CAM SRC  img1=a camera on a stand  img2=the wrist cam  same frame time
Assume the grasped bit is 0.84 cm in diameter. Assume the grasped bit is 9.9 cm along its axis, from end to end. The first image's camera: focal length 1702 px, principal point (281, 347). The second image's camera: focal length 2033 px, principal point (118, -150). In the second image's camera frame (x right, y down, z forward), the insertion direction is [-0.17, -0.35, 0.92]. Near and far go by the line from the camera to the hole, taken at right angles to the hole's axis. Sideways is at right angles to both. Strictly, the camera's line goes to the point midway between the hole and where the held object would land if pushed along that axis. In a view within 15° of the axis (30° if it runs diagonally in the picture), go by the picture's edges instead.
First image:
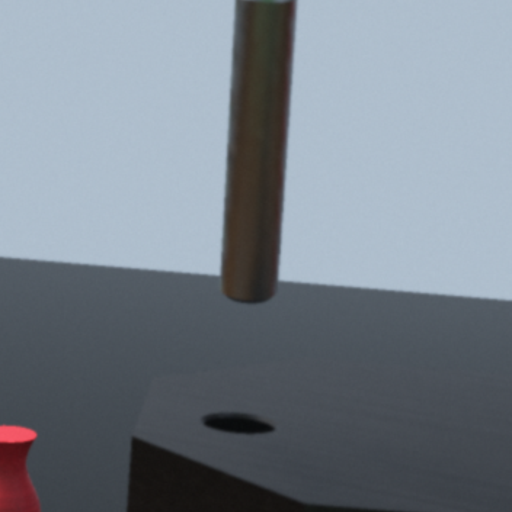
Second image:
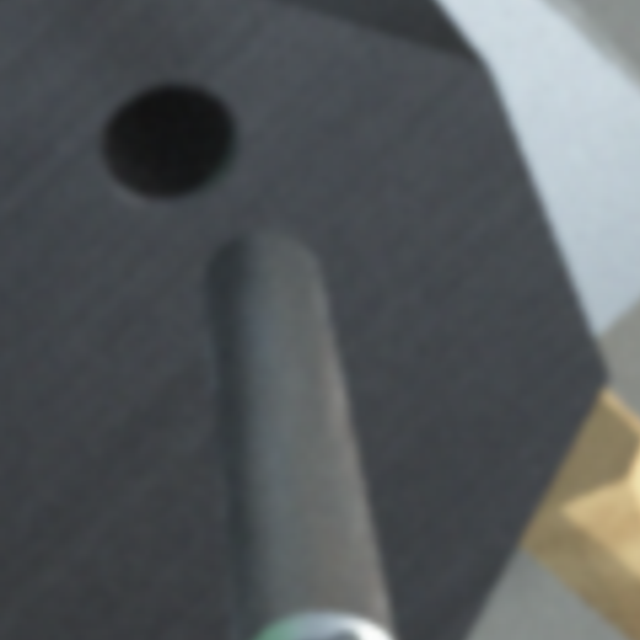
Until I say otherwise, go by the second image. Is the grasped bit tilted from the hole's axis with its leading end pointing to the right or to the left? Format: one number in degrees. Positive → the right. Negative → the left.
8

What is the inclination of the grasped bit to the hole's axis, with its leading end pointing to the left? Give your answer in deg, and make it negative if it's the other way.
-8

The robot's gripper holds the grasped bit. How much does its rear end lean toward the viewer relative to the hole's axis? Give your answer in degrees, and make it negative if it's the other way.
8

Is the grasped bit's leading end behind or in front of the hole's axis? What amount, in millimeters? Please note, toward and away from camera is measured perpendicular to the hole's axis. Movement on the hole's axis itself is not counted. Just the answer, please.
1.9 mm behind
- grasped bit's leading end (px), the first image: (248, 294)
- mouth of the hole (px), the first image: (239, 423)
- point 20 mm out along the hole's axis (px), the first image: (250, 288)
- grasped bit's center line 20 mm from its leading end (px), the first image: (256, 162)
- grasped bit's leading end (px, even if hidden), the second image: (261, 279)
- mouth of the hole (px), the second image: (168, 146)
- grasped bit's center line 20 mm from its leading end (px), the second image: (282, 431)
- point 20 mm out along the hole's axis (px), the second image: (224, 283)
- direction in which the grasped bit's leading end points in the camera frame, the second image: [0.00, -0.27, 0.96]
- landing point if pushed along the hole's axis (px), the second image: (206, 153)
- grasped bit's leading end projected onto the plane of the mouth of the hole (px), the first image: (238, 417)

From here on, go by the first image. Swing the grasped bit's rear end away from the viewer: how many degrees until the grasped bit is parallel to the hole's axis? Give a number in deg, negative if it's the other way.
11

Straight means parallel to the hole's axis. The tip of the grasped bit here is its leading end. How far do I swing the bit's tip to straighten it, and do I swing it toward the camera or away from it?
11°, toward the camera

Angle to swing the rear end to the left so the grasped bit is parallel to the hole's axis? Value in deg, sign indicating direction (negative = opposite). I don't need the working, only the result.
-1
